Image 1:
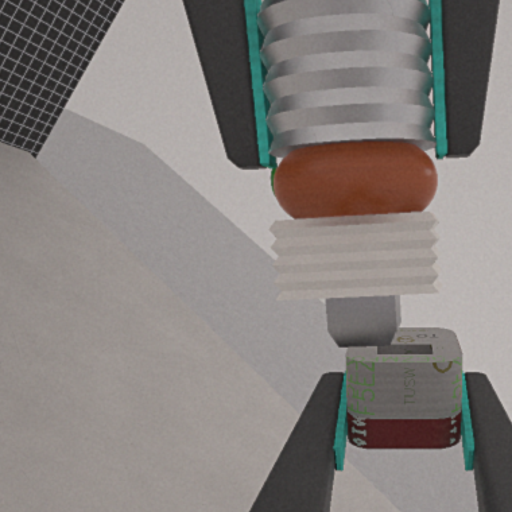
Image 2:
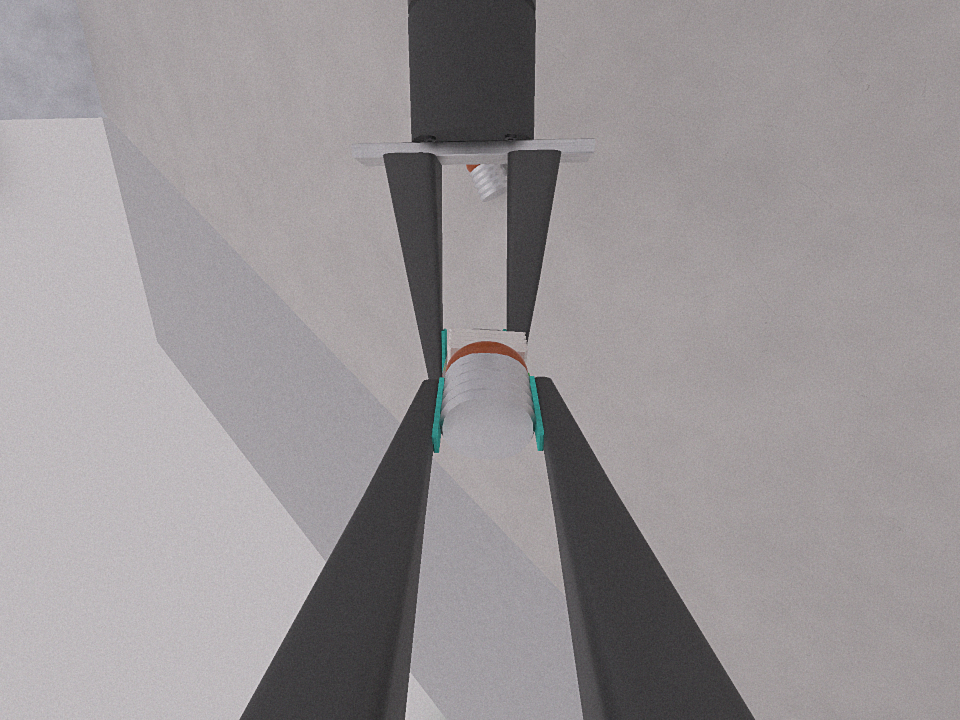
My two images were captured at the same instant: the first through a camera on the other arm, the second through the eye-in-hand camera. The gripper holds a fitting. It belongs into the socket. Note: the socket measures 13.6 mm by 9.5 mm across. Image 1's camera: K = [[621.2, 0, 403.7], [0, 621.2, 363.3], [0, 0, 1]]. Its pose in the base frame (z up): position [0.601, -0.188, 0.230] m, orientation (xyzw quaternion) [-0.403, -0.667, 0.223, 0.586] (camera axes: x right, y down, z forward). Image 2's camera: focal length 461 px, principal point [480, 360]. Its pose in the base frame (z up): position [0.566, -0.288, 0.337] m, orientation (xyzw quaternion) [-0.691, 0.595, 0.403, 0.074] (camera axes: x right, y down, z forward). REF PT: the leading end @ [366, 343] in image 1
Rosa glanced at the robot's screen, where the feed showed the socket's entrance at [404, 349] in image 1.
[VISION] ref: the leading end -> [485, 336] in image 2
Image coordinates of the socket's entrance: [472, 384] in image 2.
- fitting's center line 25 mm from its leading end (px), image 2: [486, 368]
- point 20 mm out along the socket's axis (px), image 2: [468, 408]
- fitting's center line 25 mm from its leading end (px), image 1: [357, 211]
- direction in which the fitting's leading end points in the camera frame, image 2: [0.00, -0.53, 0.85]

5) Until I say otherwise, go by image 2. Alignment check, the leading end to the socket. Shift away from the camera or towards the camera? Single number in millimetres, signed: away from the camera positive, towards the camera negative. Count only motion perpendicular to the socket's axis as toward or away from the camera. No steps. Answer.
29.4

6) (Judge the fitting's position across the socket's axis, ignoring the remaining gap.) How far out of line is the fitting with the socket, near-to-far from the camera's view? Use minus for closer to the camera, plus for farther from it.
-29.4 mm

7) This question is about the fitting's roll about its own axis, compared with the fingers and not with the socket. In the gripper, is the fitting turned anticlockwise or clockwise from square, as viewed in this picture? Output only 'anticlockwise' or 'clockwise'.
clockwise

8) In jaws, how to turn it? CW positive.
-5°
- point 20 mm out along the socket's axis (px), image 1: [404, 266]

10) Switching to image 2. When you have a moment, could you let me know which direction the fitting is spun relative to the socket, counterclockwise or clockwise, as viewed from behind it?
Clockwise

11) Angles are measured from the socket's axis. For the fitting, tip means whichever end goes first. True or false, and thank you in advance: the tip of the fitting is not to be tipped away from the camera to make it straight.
False

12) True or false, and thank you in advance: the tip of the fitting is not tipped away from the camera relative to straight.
True

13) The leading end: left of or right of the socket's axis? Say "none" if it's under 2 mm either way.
right

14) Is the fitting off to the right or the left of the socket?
It's off to the right.
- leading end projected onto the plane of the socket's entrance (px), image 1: [367, 385]
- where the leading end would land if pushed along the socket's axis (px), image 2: [486, 327]

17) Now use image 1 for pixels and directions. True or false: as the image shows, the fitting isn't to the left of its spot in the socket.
False

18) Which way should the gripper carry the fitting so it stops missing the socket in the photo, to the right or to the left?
It should carry it to the right.
